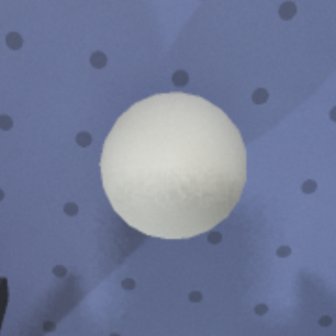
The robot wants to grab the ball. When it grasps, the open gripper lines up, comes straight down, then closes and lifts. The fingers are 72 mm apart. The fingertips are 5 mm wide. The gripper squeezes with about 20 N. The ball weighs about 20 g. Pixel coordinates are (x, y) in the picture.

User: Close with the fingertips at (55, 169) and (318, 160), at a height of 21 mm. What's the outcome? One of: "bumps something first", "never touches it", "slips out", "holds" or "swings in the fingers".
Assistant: holds
